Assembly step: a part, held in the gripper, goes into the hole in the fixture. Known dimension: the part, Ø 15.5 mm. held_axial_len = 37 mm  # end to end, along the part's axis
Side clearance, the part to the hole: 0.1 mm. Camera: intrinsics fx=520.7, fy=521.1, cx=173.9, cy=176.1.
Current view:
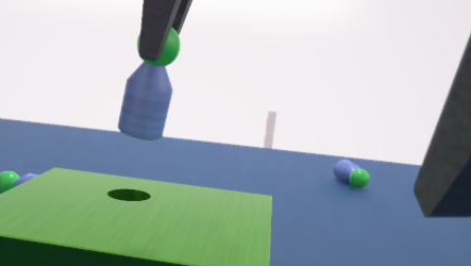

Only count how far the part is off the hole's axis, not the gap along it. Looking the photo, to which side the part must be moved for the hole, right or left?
Left
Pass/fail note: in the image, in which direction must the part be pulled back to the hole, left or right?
Left
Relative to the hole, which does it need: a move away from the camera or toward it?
away
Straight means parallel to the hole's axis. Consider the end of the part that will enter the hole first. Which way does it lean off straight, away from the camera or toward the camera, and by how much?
Away from the camera, 8.8°
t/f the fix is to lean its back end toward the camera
false
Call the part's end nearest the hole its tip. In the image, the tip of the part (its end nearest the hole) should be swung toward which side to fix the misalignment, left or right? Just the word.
right
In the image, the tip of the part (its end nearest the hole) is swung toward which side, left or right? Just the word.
left
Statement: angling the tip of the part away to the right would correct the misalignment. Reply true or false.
true
